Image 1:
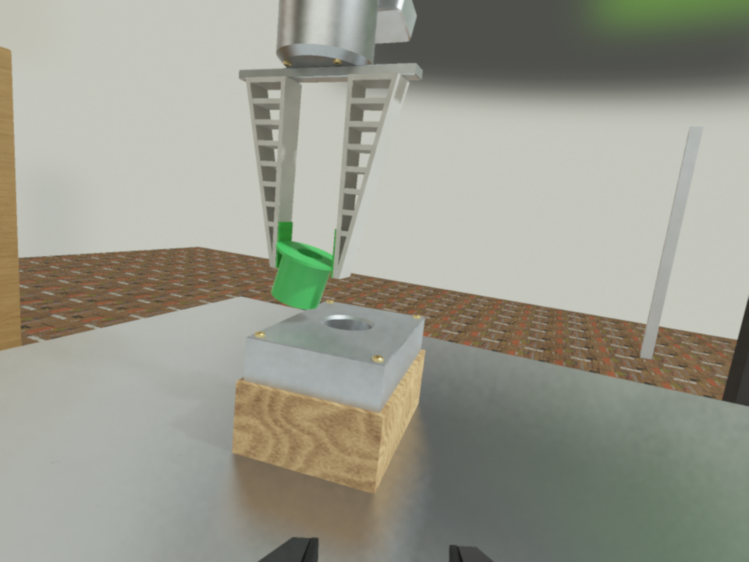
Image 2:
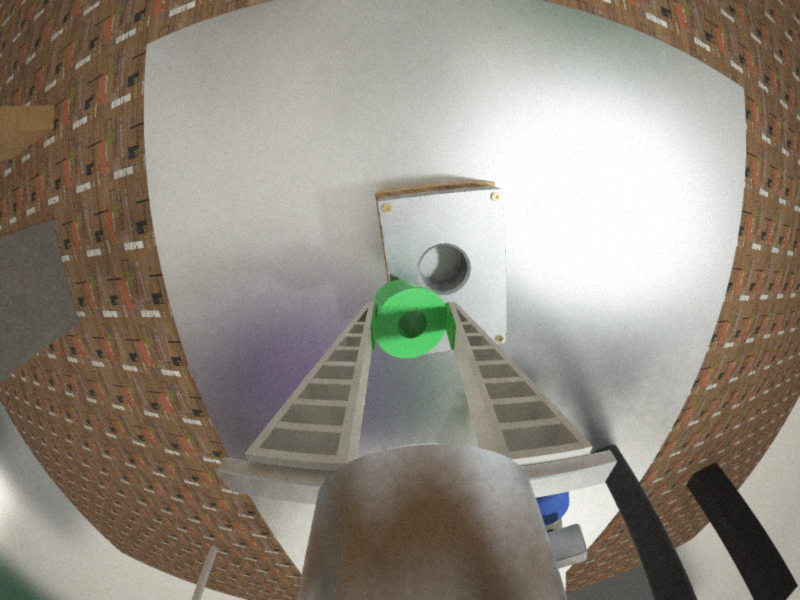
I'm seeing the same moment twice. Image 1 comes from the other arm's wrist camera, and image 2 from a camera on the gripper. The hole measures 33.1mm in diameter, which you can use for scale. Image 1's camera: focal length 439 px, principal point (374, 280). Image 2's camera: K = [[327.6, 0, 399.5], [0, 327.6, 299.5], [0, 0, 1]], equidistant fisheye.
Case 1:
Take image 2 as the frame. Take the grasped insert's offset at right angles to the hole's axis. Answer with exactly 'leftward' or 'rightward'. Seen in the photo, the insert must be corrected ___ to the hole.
rightward

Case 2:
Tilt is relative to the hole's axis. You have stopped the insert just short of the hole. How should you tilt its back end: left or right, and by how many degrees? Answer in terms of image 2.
Left, 15°

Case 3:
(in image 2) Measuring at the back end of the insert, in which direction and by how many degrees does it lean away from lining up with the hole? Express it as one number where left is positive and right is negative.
-15°

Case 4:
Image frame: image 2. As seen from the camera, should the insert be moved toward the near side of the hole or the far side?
near

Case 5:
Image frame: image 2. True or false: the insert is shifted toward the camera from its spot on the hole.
False
